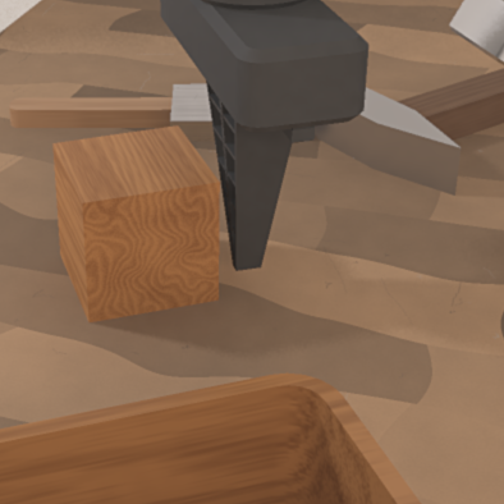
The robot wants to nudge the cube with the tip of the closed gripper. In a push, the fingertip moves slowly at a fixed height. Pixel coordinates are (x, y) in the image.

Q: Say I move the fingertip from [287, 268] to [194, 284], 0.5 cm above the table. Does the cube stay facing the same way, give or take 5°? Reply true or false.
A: false
